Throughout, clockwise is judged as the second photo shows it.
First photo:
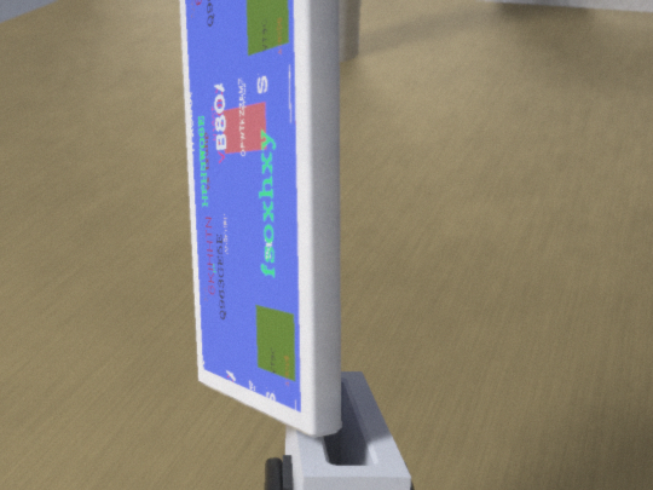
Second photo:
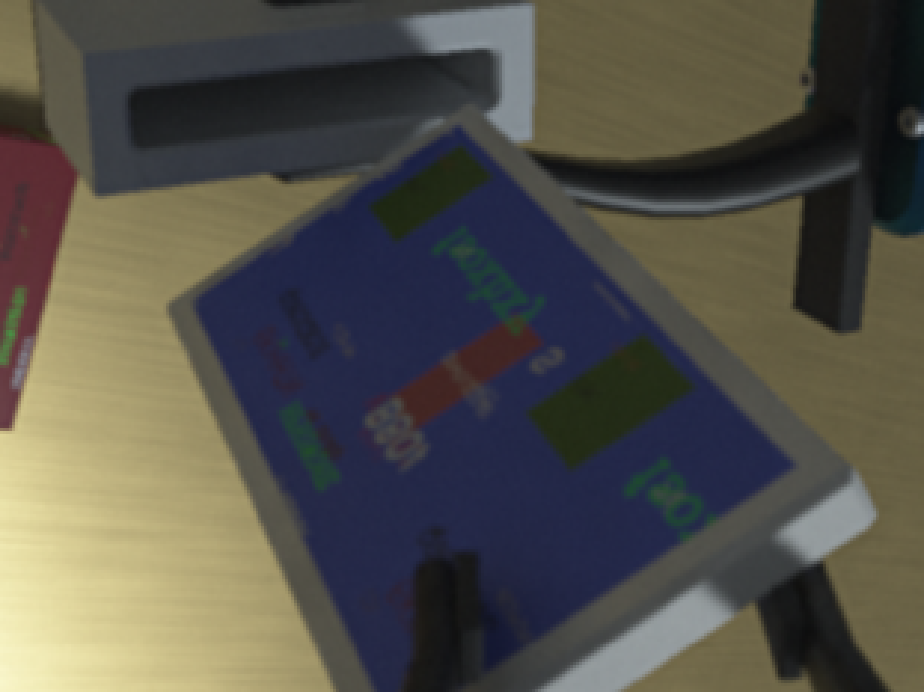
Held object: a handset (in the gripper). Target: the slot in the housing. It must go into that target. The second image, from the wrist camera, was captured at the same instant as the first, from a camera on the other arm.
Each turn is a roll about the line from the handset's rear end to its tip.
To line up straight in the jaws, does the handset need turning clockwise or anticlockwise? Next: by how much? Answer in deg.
Clockwise, 28 deg

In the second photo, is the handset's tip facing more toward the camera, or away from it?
Away
